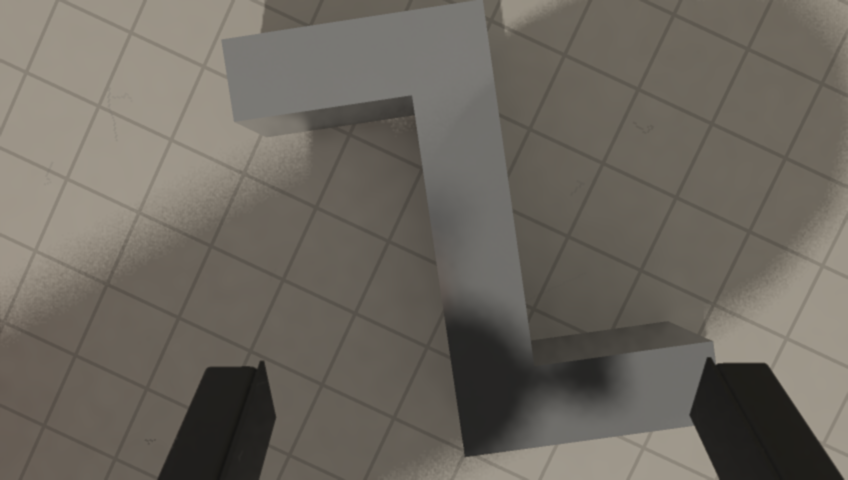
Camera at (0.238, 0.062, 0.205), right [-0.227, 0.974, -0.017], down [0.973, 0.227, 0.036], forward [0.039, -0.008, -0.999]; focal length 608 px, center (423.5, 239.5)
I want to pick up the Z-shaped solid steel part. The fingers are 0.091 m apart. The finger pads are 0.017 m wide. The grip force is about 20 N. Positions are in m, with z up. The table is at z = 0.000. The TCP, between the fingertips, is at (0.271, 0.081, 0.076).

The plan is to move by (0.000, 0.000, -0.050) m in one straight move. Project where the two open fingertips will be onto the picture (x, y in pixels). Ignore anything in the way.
(315, 342) and (623, 339)

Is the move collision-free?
No.
